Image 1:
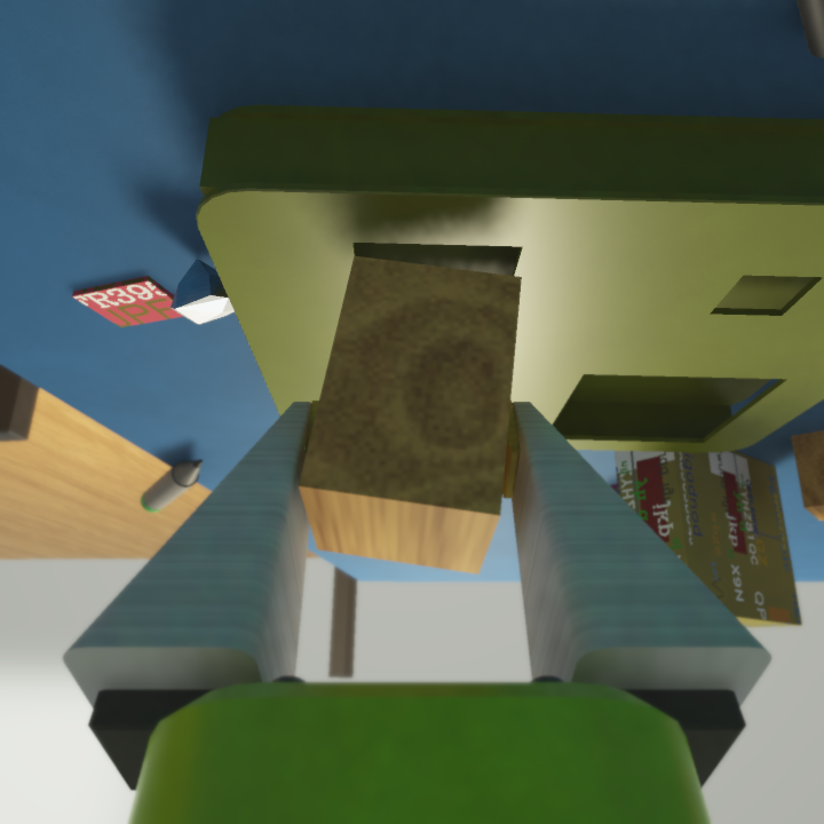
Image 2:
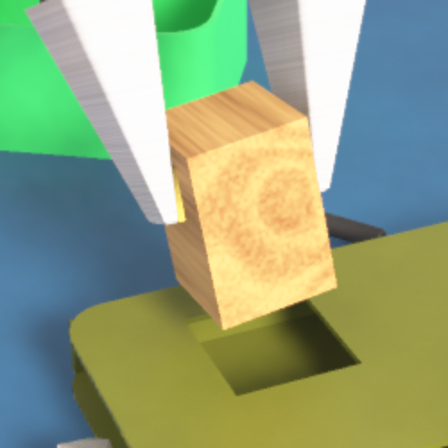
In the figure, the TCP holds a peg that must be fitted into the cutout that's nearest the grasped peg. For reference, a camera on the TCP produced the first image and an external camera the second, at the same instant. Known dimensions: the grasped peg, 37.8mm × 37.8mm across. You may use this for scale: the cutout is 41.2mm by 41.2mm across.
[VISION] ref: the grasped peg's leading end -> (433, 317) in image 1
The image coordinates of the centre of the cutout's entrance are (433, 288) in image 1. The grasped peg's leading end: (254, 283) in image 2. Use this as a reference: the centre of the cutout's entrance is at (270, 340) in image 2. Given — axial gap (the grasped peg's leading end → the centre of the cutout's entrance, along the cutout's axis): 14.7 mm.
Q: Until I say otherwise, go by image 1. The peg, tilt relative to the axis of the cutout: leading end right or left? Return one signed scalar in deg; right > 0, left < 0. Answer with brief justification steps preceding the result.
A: Leading end at (433, 317)
50 mm back along its center line: (402, 504)
If it were straight, that would be at (431, 517)
The difference has a component of 28.4 px left
At about 4.59 px/mm, that's 28.4 / 4.59 = 6.2 mm
Its rear end leans asin(6.2 / 50) = 7° that way, so its leading end points right
Answer: +7
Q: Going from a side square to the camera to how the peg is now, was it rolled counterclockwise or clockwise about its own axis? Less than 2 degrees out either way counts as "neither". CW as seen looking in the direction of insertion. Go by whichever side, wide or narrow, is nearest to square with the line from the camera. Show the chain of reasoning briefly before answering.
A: Across its leading end, its midline runs from (357, 307) to (509, 327)
Square to the camera, that would run from (357, 305) to (508, 329)
So it's rolled about 3° counterclockwise
Answer: Counterclockwise
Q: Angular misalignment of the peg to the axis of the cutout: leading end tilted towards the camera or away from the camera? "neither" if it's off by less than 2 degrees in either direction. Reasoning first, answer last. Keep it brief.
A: If it were straight, the peg would be seen about 62° from end-on
It's seen about 53° from end-on
Its rear end leans 62 - 53 = 9° towards the camera, so its leading end points away from the camera
Answer: Away
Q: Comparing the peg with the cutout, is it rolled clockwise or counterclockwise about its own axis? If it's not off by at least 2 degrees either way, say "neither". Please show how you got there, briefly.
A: Across its leading end, its midline runs from (357, 307) to (509, 327)
Matched to the cutout, that would run from (357, 306) to (509, 327)
So it's rolled about 1° counterclockwise
Answer: neither
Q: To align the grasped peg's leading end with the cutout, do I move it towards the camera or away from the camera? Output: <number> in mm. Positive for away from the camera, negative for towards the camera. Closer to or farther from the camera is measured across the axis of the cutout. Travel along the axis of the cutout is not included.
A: +11.1
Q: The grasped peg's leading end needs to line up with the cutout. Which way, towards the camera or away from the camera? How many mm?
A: Away, 11.1 mm
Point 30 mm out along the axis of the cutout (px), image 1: (432, 391)
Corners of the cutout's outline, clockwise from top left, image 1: (352, 242), (522, 246), (499, 326), (360, 322)
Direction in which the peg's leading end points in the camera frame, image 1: [0.15, -0.86, 0.48]
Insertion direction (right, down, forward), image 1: [0.02, -0.94, 0.35]
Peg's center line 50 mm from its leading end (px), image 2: (225, 138)
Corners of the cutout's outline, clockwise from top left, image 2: (183, 319), (301, 290), (362, 363), (236, 396)
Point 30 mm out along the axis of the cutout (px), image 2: (272, 259)
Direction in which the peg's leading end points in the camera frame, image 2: [0.21, 0.90, 0.38]
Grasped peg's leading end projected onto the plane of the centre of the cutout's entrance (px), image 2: (254, 321)
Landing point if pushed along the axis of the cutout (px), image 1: (433, 265)
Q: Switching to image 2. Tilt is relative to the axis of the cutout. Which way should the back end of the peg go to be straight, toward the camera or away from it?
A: Toward the camera, by 4°.
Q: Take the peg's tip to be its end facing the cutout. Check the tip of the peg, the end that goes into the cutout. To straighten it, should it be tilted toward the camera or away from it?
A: Away from it
